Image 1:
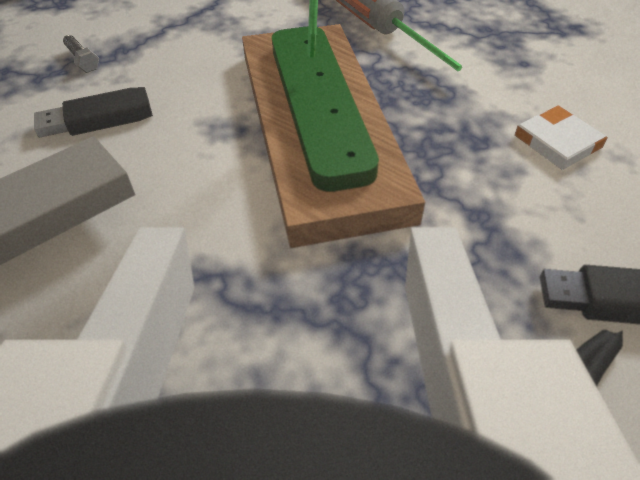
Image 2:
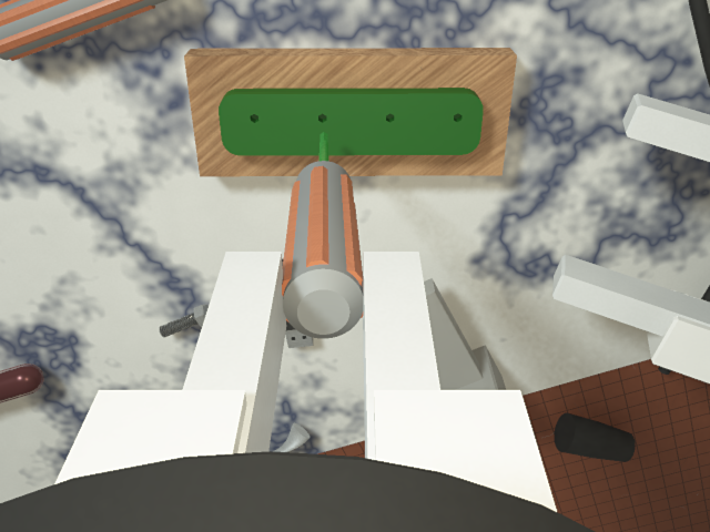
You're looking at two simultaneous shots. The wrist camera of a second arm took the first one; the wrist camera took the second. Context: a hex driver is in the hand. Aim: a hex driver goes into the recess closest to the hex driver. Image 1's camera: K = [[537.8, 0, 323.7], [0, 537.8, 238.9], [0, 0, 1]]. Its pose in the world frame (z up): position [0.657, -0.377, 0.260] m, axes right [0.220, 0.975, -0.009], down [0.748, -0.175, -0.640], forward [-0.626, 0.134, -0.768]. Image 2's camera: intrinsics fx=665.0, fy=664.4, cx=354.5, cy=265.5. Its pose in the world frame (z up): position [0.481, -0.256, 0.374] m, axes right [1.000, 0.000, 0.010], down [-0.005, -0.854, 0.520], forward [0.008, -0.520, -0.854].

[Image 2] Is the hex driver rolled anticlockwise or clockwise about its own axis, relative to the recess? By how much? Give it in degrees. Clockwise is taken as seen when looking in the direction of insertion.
Can't tell exactly from this view: somewhere between 11 degrees clockwise and 20 degrees anticlockwise. A closer look or another angle would help.
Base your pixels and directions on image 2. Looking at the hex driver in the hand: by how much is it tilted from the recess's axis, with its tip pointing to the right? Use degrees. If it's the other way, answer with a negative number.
-1
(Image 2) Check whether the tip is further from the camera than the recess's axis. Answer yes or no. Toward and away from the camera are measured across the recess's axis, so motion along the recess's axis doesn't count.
yes
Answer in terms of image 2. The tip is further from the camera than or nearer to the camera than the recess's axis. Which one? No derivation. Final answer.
further
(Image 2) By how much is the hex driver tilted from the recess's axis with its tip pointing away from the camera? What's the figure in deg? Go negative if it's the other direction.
4
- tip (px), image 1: [311, 55]
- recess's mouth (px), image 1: [319, 74]
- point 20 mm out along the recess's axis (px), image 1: [319, 27]
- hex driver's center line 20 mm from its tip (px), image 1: [313, 6]
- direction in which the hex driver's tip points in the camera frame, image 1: [-0.06, 0.63, 0.78]
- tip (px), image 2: [323, 135]
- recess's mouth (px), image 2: [322, 118]
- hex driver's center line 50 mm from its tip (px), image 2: [323, 185]
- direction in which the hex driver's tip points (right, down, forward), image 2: [-0.04, -0.46, 0.88]
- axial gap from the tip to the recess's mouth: 9.1 mm
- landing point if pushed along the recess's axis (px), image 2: [324, 127]
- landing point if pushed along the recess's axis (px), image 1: [311, 76]
